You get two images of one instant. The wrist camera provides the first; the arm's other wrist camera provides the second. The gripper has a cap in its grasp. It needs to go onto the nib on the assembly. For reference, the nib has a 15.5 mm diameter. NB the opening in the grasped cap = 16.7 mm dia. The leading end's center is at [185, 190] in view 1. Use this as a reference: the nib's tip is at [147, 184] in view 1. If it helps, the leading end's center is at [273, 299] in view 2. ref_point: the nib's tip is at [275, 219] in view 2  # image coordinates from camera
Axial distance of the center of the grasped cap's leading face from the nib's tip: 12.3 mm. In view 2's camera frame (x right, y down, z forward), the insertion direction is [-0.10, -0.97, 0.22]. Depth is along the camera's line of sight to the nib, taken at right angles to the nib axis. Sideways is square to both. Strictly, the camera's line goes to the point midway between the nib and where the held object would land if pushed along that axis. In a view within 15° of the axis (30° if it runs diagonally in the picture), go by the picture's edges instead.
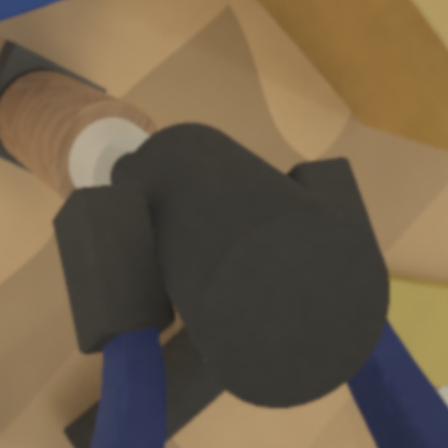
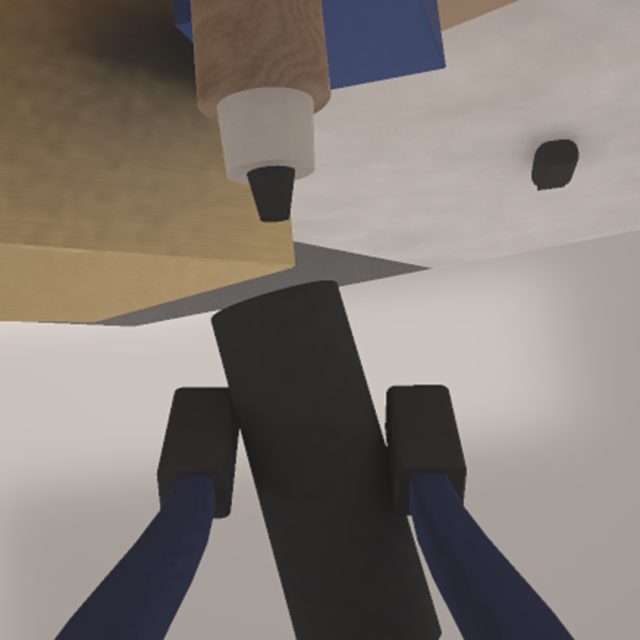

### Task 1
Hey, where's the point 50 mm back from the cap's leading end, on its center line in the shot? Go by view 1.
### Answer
[289, 304]

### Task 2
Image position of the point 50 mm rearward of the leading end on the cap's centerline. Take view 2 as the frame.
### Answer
[368, 632]

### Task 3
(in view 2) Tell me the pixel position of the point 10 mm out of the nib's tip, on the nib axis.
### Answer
[280, 282]

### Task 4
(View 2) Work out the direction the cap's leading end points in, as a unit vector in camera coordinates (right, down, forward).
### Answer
[-0.29, -0.94, 0.20]

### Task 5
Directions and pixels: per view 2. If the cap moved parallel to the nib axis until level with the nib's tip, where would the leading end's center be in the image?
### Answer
[267, 222]

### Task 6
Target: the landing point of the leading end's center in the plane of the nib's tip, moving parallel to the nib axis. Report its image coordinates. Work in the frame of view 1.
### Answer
[155, 172]

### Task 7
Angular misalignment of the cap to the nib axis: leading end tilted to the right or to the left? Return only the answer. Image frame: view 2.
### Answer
Left

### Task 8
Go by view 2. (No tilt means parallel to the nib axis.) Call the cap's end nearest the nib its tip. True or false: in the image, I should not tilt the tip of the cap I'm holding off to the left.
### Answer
True

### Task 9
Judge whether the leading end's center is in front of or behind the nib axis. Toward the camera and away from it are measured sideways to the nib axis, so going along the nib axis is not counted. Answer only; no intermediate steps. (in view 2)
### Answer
Behind

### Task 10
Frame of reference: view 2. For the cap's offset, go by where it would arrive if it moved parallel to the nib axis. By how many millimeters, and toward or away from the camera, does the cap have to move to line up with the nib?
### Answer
1.9 mm toward the camera.

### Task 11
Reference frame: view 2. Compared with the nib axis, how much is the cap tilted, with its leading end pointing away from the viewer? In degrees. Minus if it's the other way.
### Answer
-1

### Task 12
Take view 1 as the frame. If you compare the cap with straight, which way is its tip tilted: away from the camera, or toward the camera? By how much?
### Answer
Away from the camera, 10 degrees

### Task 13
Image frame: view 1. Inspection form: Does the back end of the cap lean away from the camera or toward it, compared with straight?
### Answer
The back end leans 10° toward the camera.
